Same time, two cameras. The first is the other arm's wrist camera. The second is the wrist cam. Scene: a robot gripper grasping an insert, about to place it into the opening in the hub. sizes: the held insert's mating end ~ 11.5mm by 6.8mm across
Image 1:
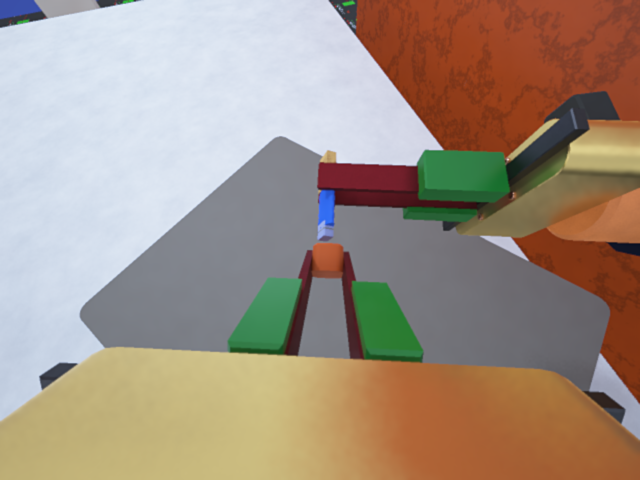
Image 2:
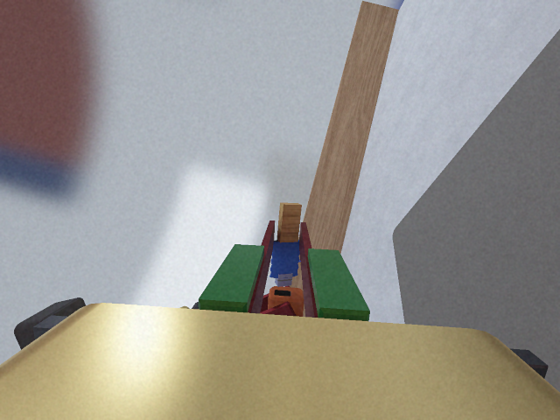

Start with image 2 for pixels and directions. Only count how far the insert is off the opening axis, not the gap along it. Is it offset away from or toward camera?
Away
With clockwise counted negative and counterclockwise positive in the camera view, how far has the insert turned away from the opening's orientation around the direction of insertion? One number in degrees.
+21.9°
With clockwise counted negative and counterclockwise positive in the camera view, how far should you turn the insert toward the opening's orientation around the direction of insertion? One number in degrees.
-21.9°
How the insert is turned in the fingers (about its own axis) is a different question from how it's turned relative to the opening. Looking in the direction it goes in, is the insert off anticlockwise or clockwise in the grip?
anticlockwise
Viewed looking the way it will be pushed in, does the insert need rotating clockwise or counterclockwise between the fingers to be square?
clockwise
